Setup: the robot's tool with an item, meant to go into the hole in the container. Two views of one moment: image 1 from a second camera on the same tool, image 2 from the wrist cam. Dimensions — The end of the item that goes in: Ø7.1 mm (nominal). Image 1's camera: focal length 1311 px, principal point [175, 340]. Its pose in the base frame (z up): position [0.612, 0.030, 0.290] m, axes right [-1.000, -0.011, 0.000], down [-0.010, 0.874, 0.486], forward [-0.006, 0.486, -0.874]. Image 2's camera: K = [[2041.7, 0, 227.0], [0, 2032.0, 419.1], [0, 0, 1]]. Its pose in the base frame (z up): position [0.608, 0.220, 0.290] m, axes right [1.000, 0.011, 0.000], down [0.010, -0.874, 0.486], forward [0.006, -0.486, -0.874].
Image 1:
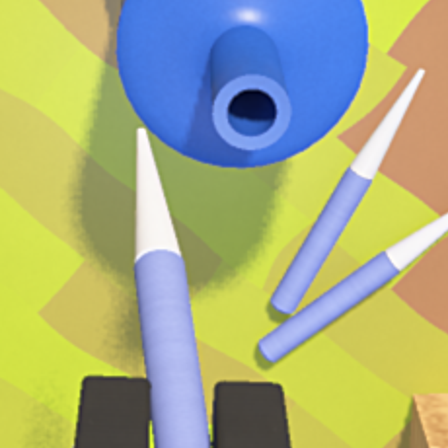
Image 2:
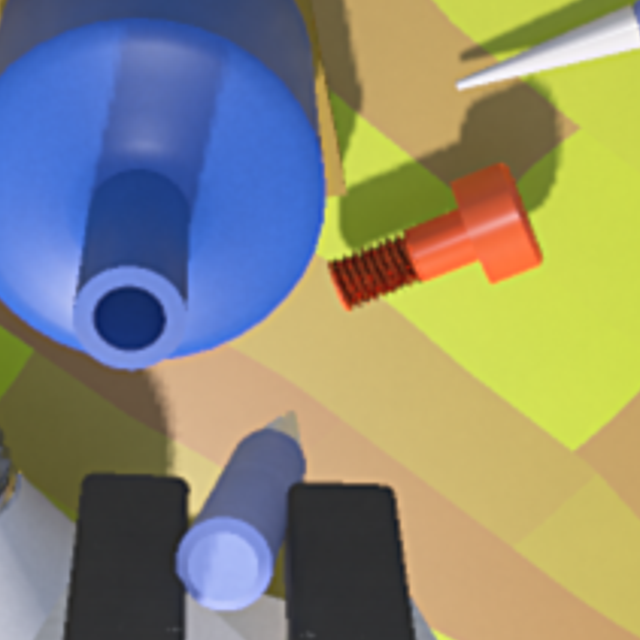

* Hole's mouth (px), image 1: [251, 112]
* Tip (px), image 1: [141, 131]
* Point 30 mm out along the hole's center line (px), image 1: [261, 175]
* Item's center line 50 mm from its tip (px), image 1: [171, 360]
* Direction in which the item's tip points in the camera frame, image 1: [-0.10, -0.75, 0.65]
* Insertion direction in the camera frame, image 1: [0.00, -0.49, 0.87]
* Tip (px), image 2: [290, 416]
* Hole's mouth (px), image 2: [129, 318]
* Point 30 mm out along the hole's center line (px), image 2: [118, 438]
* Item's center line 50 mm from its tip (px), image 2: [252, 502]
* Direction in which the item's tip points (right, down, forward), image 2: [0.10, -0.16, 0.98]
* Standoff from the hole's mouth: 18.9 mm
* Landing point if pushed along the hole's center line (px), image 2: [286, 342]
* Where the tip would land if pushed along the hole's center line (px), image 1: [143, 94]

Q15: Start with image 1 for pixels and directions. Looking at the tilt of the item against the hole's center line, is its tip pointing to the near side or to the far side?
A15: Near side

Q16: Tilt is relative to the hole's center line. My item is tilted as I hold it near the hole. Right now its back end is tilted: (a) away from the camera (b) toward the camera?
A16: a

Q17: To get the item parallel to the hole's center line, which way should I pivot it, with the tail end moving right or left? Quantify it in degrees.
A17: Left, 5°

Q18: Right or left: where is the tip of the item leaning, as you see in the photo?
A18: left

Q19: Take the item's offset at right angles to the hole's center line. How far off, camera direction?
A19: 4.4 mm too close to the camera.

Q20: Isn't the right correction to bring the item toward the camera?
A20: No

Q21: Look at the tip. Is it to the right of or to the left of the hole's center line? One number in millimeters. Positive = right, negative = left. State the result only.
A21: -19.2
